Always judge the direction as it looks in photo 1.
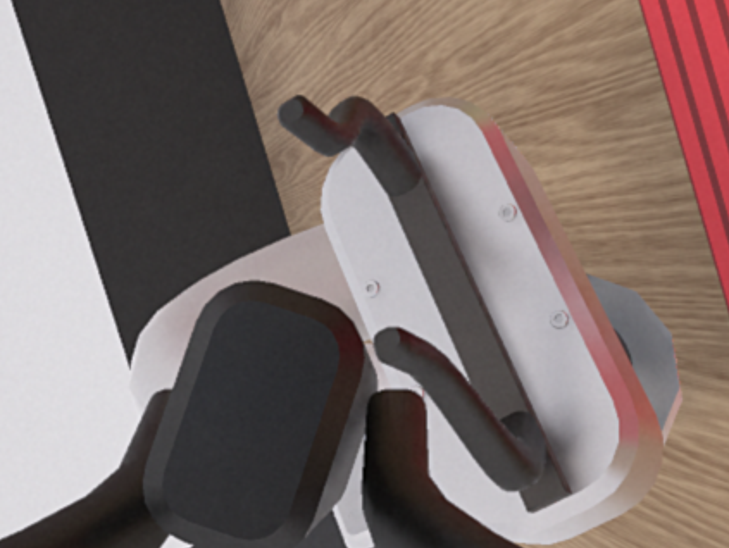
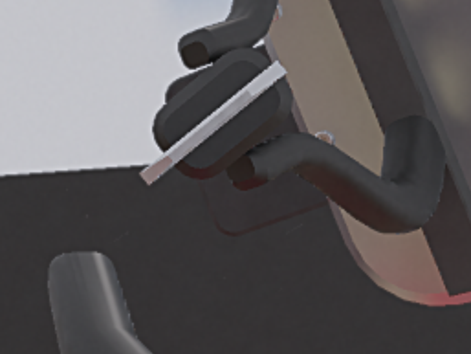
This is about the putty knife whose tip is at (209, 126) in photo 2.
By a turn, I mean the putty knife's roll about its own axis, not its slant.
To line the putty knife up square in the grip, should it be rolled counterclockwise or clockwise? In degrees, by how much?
18° counterclockwise
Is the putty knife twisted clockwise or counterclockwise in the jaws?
clockwise
